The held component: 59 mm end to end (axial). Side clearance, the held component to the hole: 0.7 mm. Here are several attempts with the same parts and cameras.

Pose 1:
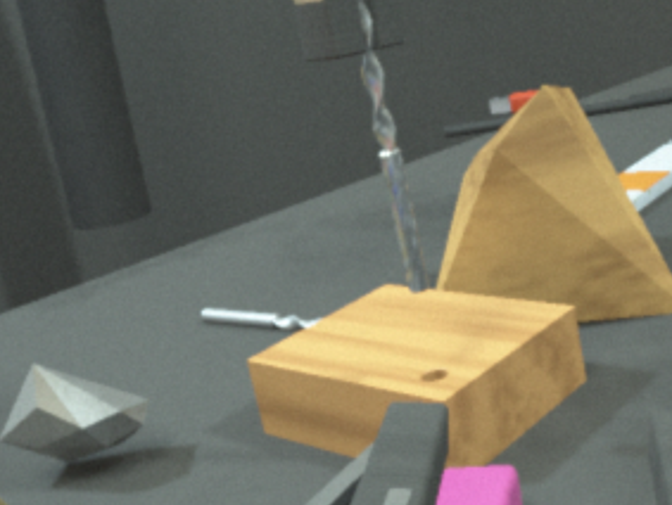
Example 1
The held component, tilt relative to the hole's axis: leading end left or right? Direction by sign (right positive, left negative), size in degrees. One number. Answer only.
1
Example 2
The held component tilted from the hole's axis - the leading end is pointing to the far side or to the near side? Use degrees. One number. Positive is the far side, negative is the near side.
2
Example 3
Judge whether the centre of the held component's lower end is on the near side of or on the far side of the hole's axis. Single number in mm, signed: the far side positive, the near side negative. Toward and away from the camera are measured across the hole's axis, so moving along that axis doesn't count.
-2
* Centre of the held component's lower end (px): (419, 290)
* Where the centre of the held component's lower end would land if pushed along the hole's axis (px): (437, 378)
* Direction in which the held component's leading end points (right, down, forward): [0.18, 0.95, 0.27]

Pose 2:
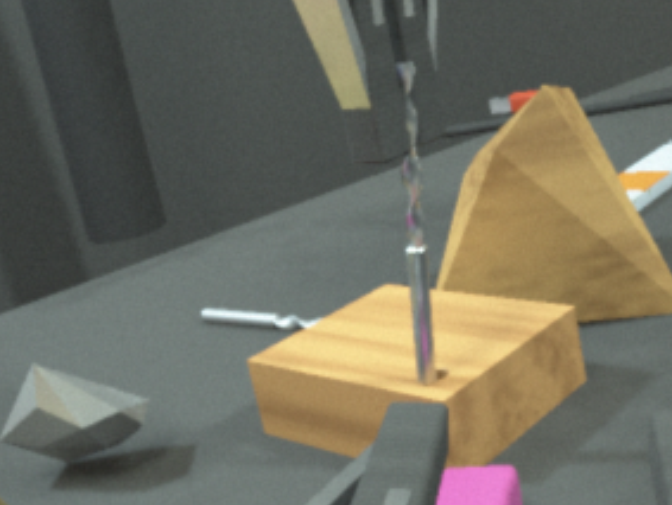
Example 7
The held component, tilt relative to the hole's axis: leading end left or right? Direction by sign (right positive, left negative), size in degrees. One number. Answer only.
-6
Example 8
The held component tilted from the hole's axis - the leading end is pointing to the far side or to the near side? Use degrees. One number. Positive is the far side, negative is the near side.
4
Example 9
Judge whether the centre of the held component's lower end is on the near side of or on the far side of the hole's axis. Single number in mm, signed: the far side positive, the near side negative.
-3
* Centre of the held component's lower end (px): (426, 380)
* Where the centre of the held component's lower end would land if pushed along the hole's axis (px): (427, 382)
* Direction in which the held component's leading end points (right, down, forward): [0.05, 0.95, 0.30]

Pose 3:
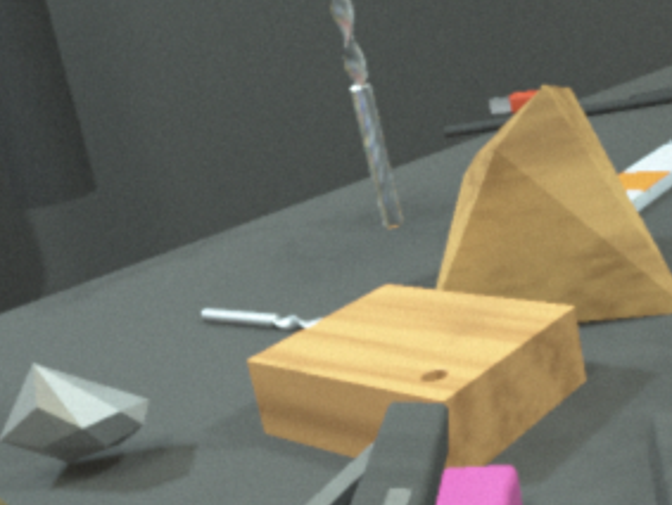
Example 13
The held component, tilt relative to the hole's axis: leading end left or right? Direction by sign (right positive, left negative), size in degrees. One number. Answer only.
2
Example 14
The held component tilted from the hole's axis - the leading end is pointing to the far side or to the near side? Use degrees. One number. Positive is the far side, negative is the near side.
3
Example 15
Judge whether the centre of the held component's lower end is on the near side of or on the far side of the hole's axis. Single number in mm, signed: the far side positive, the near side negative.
3
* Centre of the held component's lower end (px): (393, 225)
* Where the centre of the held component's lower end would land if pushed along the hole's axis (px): (422, 369)
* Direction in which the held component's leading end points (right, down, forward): [0.19, 0.94, 0.29]

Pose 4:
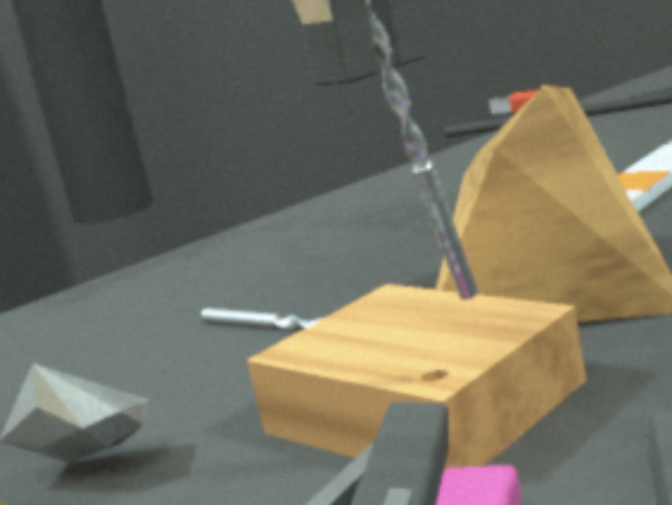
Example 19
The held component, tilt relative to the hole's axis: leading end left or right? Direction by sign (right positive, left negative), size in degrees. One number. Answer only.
9
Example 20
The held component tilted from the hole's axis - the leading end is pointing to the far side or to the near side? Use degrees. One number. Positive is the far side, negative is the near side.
10
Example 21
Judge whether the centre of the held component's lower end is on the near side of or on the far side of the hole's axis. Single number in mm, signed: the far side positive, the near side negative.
-7
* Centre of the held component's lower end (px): (469, 295)
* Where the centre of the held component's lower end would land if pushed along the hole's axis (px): (484, 380)
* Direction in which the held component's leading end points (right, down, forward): [0.28, 0.87, 0.41]

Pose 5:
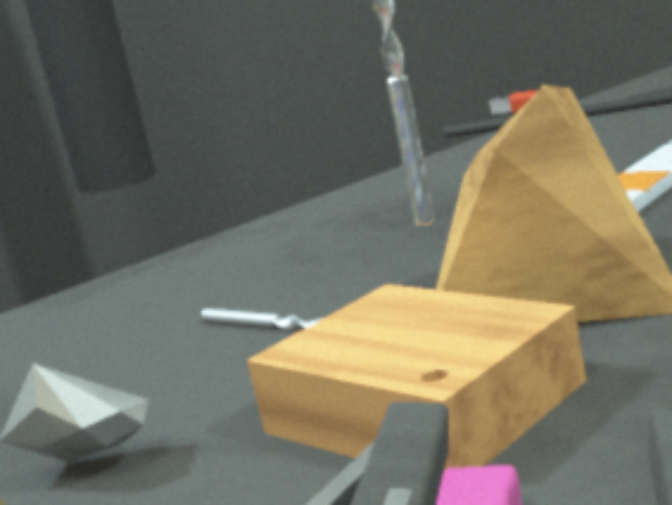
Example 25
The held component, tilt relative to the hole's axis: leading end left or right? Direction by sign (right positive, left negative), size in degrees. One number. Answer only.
0
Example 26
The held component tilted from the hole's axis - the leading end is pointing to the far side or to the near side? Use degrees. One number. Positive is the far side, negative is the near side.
0
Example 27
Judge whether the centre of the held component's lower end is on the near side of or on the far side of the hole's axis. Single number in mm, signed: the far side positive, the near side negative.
-1
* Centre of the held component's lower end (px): (424, 222)
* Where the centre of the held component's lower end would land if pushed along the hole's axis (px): (453, 373)
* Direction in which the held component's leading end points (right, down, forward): [0.16, 0.96, 0.24]

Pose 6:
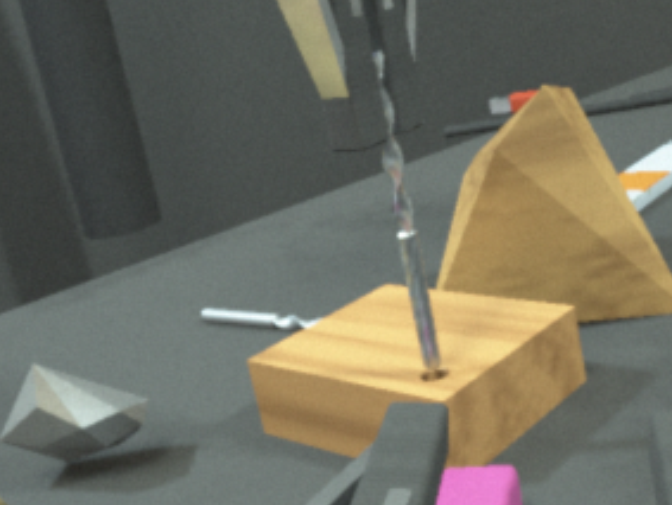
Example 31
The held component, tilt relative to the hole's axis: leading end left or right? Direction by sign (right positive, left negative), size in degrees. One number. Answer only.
0
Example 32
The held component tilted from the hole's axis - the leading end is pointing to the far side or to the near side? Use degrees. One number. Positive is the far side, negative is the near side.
0
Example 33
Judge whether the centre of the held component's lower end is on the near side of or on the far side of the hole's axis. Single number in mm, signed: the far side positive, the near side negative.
0
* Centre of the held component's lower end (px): (433, 365)
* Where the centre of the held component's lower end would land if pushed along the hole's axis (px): (434, 374)
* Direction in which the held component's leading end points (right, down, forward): [0.16, 0.96, 0.24]

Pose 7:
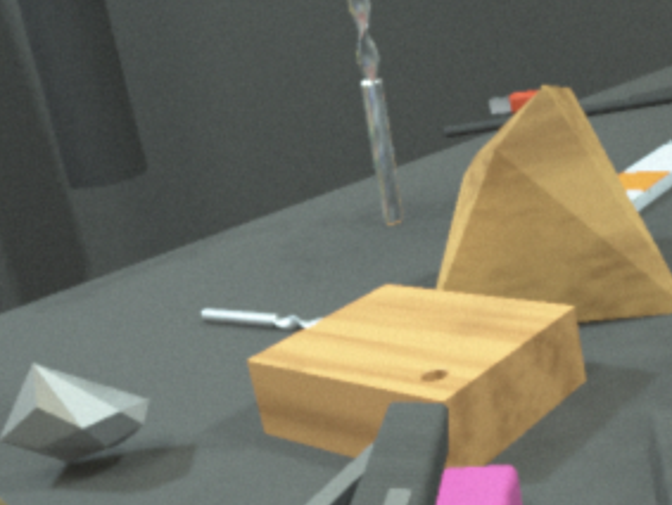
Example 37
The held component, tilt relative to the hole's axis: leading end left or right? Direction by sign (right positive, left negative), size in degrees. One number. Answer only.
-2
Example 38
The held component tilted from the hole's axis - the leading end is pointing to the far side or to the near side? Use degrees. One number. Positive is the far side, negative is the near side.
5
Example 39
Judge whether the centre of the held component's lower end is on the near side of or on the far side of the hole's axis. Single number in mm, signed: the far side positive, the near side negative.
3
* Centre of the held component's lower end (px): (393, 220)
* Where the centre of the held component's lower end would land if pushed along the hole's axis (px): (423, 369)
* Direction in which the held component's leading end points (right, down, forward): [0.11, 0.94, 0.32]
